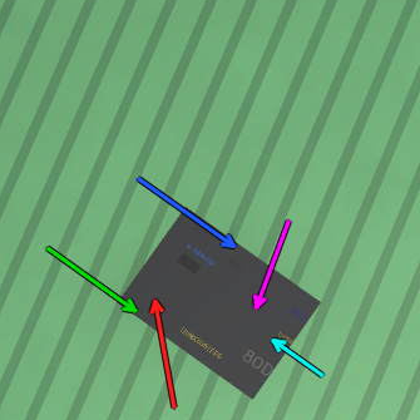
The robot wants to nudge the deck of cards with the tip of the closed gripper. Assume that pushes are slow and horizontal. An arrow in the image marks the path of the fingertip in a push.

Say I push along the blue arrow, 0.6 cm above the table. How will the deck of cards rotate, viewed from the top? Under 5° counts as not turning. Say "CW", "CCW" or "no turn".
CW

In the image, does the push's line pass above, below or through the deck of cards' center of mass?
Above it

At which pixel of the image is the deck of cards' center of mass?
(219, 301)

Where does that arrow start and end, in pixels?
From (139, 179) to (233, 246)
